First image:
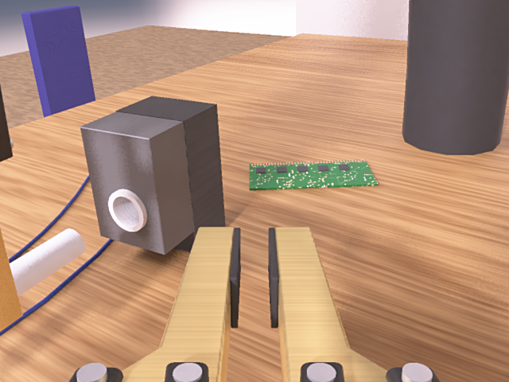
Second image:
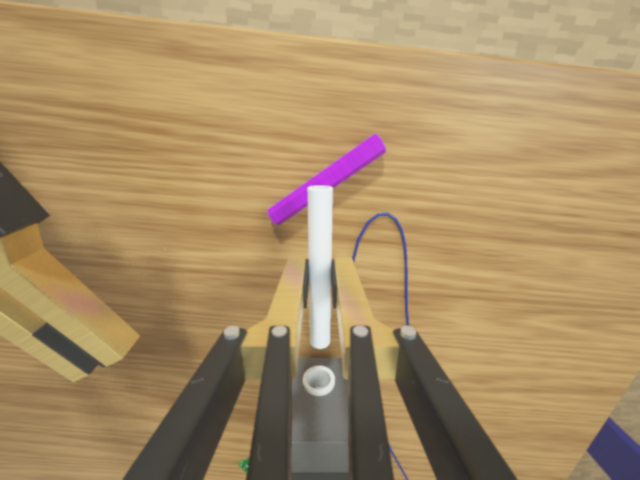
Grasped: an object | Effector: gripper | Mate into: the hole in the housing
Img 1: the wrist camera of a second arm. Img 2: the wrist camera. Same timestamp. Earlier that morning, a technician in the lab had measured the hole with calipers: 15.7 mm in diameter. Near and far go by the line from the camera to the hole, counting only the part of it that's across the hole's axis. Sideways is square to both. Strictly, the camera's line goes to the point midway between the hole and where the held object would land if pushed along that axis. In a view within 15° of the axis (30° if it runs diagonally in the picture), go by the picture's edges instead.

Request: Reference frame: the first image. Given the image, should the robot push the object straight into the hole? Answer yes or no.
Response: Yes. It's lined up and straight, so push it straight in.
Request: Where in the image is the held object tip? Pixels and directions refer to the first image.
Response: (74, 241)
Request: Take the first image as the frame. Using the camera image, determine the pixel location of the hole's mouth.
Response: (125, 211)
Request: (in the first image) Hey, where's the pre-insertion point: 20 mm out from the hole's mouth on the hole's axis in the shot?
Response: (94, 231)
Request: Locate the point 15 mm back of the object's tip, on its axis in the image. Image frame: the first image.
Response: (45, 260)
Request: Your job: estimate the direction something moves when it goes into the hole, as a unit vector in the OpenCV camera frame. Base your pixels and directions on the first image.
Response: [0.48, -0.40, 0.78]
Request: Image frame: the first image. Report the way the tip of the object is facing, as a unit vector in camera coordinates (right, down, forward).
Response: [0.48, -0.40, 0.78]
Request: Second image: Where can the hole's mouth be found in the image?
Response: (318, 378)
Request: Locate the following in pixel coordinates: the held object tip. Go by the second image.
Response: (319, 341)
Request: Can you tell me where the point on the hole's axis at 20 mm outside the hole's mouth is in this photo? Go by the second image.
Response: (318, 354)
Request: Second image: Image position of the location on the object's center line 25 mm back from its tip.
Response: (319, 305)
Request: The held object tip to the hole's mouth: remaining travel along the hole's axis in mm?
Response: 30.8 mm
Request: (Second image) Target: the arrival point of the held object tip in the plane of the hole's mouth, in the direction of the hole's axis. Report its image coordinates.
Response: (319, 379)
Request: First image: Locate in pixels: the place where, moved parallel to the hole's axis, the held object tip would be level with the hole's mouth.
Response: (124, 209)
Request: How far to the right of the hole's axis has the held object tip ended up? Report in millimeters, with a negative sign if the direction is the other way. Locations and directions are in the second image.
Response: 0.7
